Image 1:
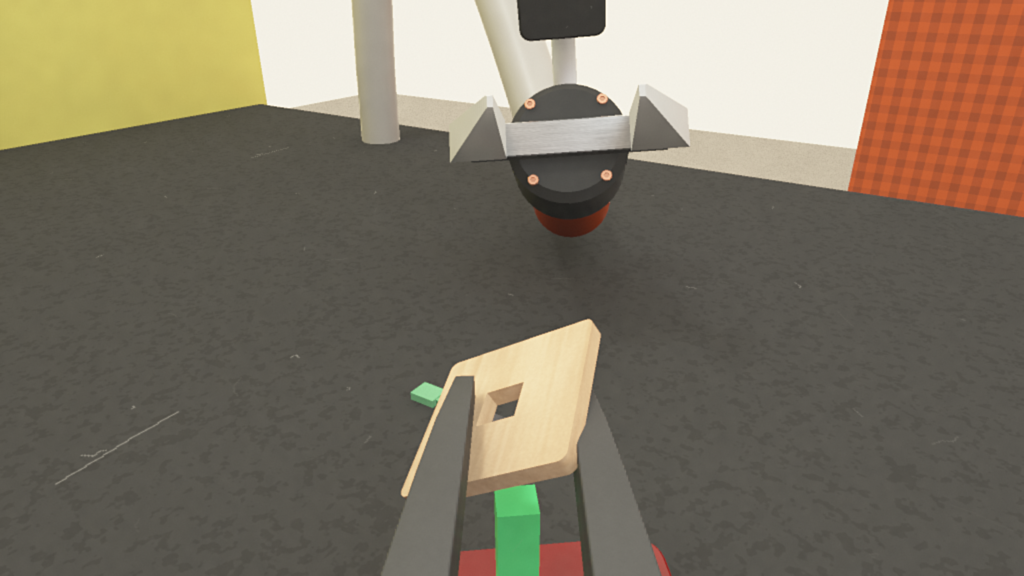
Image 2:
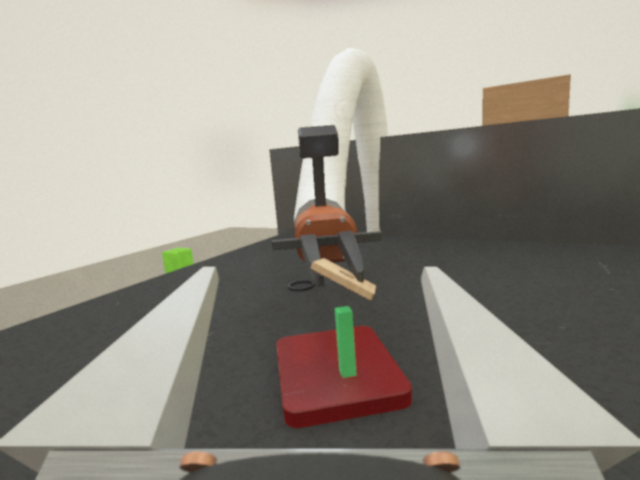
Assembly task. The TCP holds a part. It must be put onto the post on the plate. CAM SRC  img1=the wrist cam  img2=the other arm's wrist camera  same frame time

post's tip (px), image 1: (516, 500)
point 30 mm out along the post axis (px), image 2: (340, 268)
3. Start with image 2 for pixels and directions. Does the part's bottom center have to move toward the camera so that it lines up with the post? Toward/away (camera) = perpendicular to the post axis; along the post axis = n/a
no
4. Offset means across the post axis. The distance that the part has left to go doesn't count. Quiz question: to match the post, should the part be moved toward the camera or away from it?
Away from it
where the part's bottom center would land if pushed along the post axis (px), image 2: (345, 311)
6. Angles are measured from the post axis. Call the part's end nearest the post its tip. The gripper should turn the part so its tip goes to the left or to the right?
So the tip goes to the right.
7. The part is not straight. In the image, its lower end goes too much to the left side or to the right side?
left
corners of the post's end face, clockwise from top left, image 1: (494, 487), (534, 484), (540, 513), (497, 517)
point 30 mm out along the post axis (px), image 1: (516, 397)
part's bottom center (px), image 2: (343, 280)
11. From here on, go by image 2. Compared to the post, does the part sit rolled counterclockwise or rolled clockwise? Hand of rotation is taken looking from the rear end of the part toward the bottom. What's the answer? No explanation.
clockwise
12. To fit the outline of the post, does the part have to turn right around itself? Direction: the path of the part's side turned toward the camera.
yes
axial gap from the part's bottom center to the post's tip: 22.3 mm
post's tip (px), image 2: (343, 309)
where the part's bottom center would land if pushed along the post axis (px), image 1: (511, 491)
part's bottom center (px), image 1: (510, 416)
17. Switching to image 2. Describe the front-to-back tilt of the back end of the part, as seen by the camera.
Leaning away from the camera
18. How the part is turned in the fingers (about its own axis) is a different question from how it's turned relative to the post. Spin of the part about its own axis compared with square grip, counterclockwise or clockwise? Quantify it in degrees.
clockwise, 13.9°
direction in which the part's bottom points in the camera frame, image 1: [0.52, 0.73, 0.44]
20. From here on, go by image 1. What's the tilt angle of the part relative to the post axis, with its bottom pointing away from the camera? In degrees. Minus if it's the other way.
4.8
